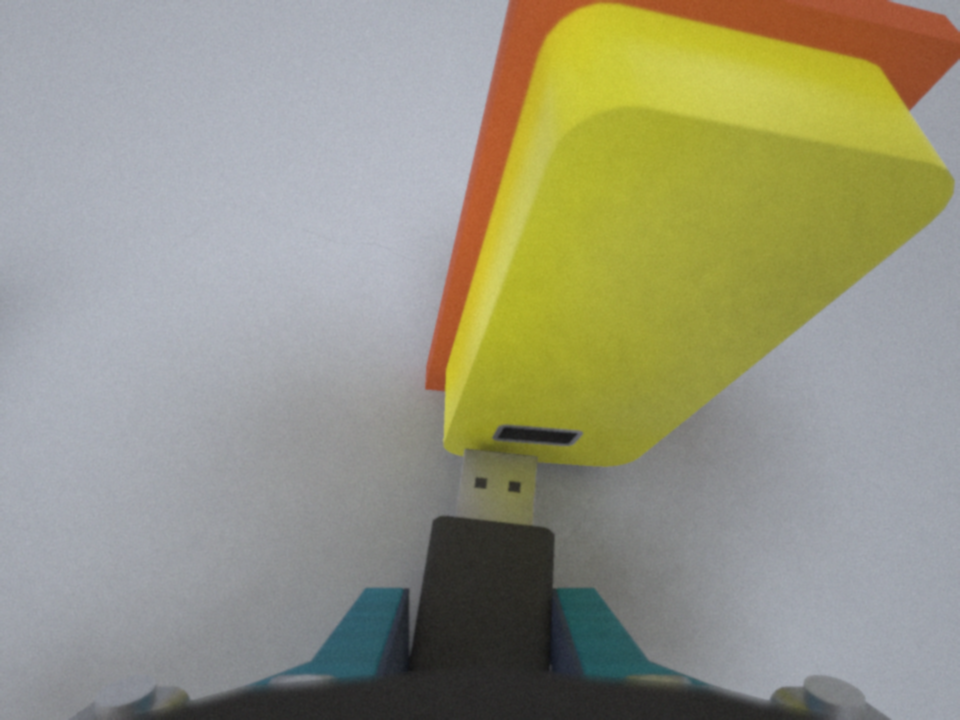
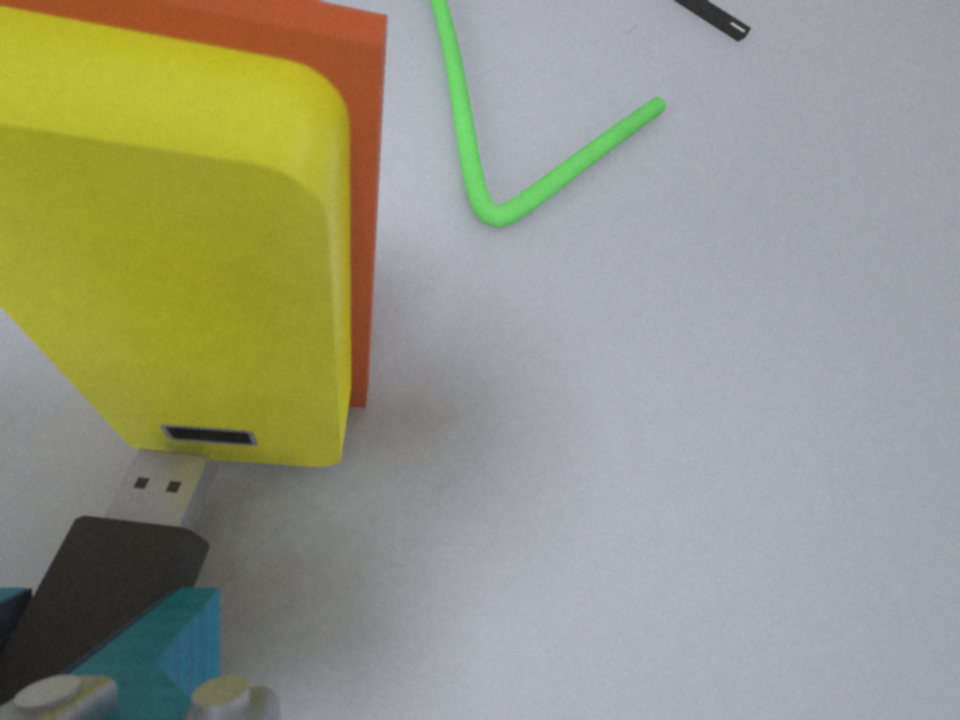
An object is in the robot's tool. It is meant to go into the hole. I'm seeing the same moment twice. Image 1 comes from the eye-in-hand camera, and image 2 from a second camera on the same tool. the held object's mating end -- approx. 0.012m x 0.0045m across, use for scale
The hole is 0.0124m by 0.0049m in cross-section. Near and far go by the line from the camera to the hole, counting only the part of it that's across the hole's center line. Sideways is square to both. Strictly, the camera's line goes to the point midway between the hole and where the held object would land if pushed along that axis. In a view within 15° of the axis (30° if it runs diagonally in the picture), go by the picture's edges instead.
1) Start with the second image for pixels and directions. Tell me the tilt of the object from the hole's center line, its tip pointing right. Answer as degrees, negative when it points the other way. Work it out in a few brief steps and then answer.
Tip at x=179, y=457
20 mm back along its center line: x=120, y=584
If it were straight, that would be at x=140, y=586
The difference has a component of 19.8 px left
At about 7.87 px/mm, that's 19.8 / 7.87 = 2.5 mm
Its rear end leans asin(2.5 / 20) = 7° that way, so its tip points right
Final answer: 7
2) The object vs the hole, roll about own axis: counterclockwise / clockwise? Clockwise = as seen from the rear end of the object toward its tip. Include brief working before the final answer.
Across its tip, its midline runs from x=145, y=453 to x=214, y=461
Matched to the hole, that would run from x=142, y=450 to x=216, y=464
So it's rolled about 11° counterclockwise
Final answer: counterclockwise
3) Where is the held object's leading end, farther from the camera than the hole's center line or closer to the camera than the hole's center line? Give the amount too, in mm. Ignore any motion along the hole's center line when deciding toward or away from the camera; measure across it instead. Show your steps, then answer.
The second image: tip at x=179, y=457, hole at x=210, y=435
The first image: tip at x=500, y=457, hole at x=537, y=435
Let g be the gap along the axis, d the offset away from the second image's camera, and s the offset to the right in the second image
s ≈ -3.5 mm
In the second image it looks 4.3 mm out along the axis: 0.93 g + 0.36 d + 0.01 s = 4.3
In the first image it looks -6.2 mm across the axis (right is positive): -0.59 d + 0.81 s = -6.2
Solving: g = 2.5 mm, d = 5.7 mm
Final answer: 5.7 mm farther
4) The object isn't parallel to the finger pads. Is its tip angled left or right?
right
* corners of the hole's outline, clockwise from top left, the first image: x=503, y=426, x=578, y=432, x=568, y=444, x=496, y=438
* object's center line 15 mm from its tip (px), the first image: x=491, y=549
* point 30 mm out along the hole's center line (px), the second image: x=152, y=643
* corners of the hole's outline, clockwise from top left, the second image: x=164, y=426, x=248, y=432, x=252, y=444, x=173, y=438
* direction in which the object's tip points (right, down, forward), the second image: [0.12, -0.82, 0.56]
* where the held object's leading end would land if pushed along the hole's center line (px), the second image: x=183, y=443
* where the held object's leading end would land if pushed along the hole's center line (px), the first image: x=500, y=443
